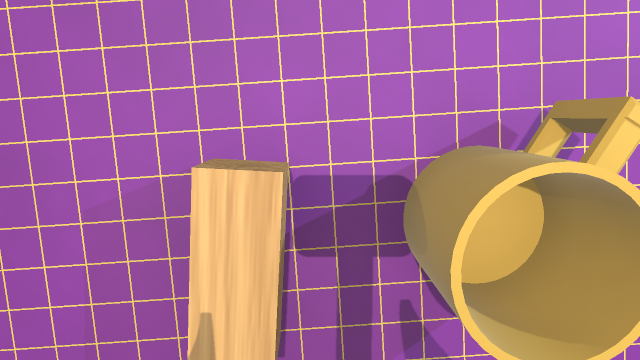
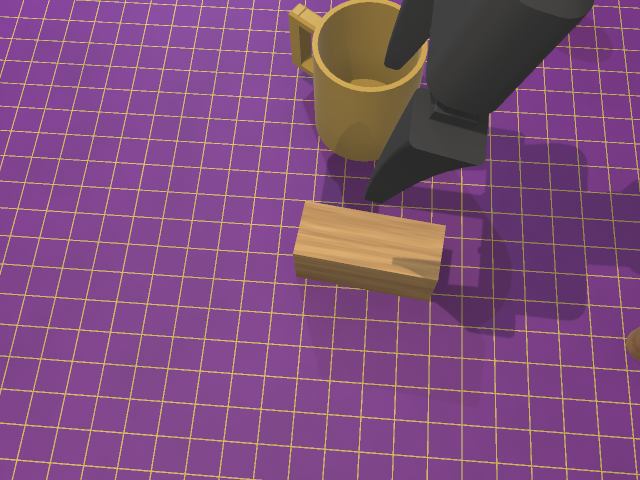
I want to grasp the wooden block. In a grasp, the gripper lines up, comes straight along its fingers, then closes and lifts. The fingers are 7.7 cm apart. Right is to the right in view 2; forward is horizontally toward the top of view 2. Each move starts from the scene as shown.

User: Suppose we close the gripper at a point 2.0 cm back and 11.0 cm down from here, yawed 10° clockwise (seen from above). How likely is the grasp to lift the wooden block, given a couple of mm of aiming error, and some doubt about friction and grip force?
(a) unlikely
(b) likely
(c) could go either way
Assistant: b

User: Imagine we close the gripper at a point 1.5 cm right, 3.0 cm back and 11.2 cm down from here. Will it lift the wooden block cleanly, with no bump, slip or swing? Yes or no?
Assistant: Yes

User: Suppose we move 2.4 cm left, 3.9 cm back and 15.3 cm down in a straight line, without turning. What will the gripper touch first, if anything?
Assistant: The table

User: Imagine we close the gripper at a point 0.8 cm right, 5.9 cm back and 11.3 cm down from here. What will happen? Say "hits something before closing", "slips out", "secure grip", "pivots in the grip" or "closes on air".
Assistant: hits something before closing

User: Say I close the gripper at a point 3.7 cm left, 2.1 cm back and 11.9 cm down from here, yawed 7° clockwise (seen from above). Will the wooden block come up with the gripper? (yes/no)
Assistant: yes

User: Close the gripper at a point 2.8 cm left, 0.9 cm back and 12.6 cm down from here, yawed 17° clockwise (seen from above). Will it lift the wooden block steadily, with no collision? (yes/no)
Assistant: yes
